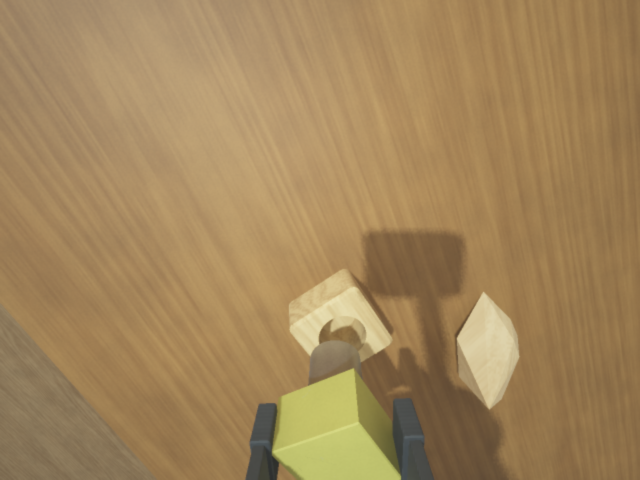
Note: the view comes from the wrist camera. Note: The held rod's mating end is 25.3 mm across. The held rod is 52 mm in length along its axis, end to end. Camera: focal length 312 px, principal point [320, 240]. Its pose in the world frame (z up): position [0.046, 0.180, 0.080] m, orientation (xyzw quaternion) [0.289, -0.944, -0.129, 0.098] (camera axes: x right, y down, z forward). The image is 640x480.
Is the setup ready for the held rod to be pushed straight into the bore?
No. Swing the held rod's tail end 9.5° right and 5.3° toward the camera, pivoting on its tip. Move the held rod 6.5 mm right and 5.1 mm toward the camera. Then slide it straight in.
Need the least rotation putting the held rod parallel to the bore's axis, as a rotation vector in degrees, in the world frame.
[11, -2, 0]
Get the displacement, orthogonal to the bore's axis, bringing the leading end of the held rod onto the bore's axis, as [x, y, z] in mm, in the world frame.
[-0.5, -8.2, 0.0]
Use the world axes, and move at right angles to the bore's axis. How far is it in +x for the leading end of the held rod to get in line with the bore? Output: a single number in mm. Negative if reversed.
-0.5
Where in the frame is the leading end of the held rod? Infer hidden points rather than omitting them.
[335, 357]
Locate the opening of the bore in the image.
[342, 337]
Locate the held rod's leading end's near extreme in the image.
[330, 340]
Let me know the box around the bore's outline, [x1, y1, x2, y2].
[318, 315, 366, 357]
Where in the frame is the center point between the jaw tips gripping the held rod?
[335, 423]
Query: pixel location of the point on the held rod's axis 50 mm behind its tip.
[337, 461]
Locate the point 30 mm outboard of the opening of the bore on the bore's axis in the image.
[355, 378]
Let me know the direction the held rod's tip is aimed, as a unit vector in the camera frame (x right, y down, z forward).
[0.03, -0.42, 0.91]
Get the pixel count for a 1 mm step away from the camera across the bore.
1.6
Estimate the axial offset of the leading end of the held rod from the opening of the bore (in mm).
7.3 mm
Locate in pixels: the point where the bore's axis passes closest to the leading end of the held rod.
[345, 345]
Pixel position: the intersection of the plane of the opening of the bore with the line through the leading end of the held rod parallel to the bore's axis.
[332, 348]
